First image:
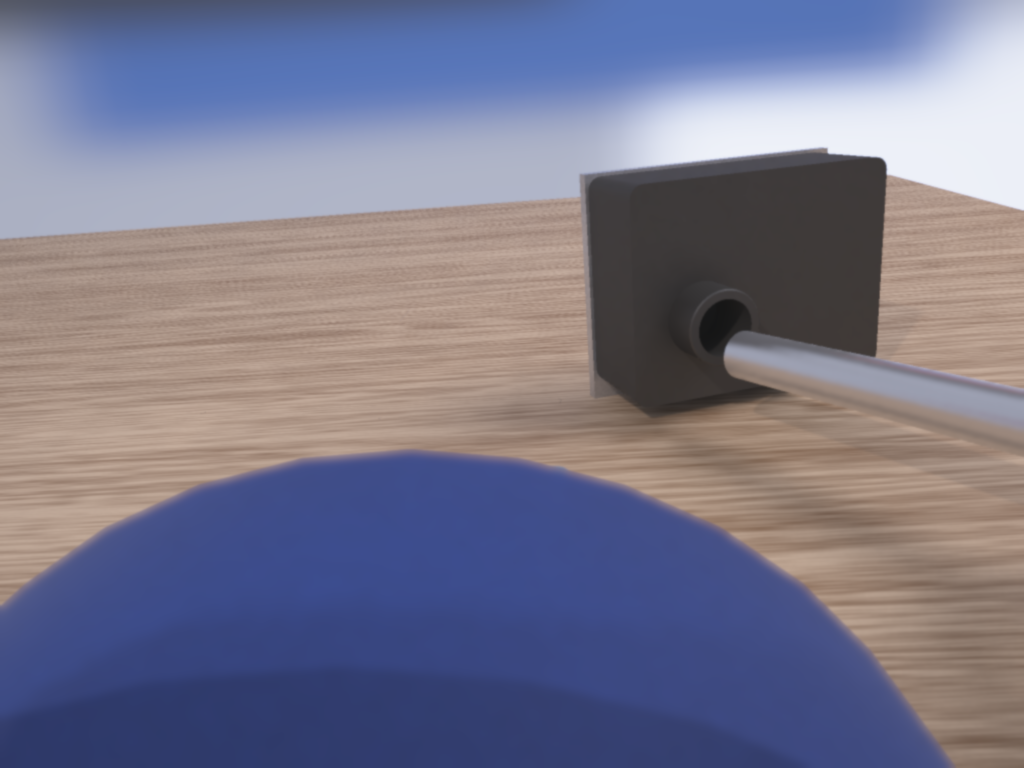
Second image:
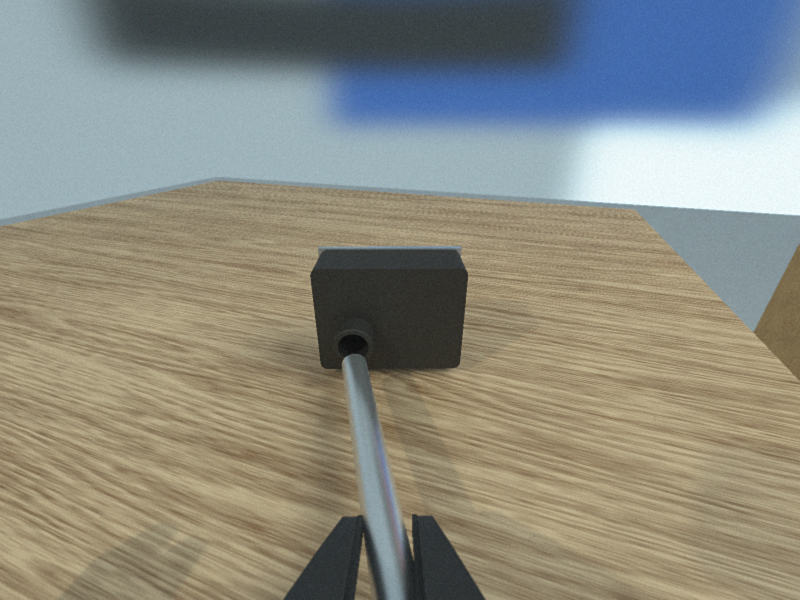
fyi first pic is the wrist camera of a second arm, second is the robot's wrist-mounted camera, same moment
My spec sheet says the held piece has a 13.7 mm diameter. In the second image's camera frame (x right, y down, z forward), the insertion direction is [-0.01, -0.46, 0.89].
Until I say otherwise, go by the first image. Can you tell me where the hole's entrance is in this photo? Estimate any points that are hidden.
(725, 328)

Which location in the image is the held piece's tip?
(742, 354)

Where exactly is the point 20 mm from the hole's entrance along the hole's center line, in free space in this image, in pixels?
(764, 344)

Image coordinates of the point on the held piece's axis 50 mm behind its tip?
(890, 390)

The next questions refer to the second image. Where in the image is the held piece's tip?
(354, 364)

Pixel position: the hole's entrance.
(353, 347)

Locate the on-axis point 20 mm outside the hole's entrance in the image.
(349, 369)

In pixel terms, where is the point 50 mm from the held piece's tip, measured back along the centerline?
(365, 428)

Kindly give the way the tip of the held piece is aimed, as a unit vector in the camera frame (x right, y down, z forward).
[-0.21, -0.40, 0.89]

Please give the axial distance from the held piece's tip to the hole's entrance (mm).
7.7 mm

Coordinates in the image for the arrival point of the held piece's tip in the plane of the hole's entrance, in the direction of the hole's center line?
(355, 356)

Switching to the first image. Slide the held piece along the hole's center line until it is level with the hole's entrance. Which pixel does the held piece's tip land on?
(728, 347)

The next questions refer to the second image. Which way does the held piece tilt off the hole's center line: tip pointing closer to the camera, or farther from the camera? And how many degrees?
Farther, 4.9°

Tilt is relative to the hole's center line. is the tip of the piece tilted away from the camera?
yes

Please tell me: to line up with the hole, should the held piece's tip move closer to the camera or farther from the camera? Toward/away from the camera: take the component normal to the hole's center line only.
Closer

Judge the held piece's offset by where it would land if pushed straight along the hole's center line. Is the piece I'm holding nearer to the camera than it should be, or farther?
It's farther than it should be.

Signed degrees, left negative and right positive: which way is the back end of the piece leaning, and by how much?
+10.9°

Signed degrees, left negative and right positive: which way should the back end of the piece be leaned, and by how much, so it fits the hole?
-10.9°
